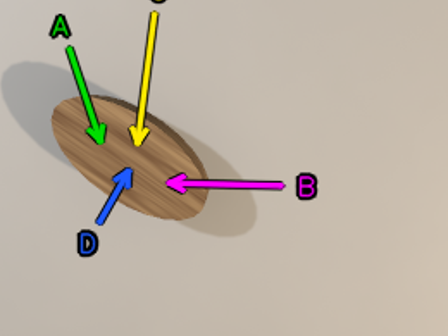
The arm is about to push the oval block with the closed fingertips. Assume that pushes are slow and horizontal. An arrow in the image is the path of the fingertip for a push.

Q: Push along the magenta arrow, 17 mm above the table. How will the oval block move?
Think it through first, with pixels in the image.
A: The push goes from [281, 185] to [169, 183].
In the image, it goes mostly left.
The center of mass is at [135, 157].
The push's line passes below the center of mass.
Pushing left, below the center of mass, turns it clockwise.
Answer: It slides, and turns clockwise by about 15° (seen from above).
